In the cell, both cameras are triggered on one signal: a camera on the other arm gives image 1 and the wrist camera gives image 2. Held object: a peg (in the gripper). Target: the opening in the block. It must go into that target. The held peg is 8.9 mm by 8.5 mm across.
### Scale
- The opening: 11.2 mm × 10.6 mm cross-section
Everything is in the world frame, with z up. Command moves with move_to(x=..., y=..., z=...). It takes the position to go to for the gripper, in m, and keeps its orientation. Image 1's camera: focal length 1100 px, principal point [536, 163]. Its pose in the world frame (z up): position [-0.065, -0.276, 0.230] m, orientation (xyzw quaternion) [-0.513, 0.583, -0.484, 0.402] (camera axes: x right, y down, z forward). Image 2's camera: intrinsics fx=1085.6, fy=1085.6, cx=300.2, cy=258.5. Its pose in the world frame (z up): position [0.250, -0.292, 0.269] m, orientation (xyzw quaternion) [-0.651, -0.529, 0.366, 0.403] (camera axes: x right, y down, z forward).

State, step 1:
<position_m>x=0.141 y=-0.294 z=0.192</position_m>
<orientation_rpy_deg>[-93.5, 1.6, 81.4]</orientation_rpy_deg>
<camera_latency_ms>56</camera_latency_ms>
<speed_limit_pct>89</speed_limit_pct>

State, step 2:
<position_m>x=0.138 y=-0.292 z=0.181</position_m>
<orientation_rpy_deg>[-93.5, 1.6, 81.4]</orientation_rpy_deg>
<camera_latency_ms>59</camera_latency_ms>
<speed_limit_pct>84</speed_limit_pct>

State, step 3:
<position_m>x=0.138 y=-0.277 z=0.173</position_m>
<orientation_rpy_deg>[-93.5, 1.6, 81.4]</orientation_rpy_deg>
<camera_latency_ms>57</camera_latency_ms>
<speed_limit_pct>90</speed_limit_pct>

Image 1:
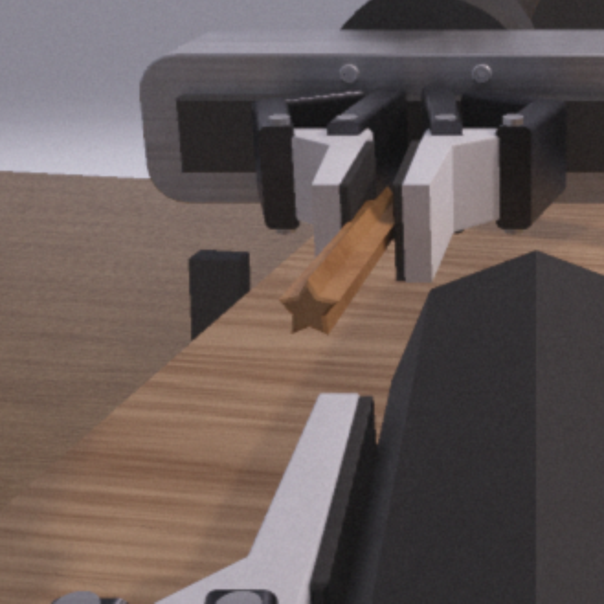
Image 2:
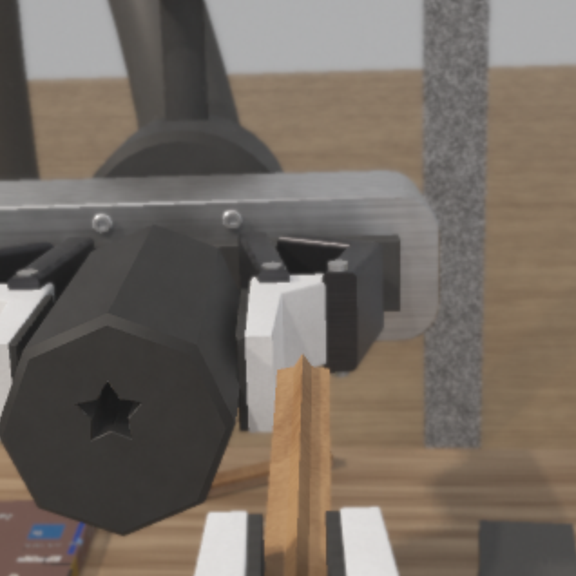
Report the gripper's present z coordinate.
0.173

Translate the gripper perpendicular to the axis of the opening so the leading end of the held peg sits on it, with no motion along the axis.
move_to(x=0.134, y=-0.311, z=0.168)

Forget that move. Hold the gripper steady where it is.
move_to(x=0.138, y=-0.277, z=0.173)

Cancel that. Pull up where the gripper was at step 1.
x=0.141 y=-0.294 z=0.192

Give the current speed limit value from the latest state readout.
90%
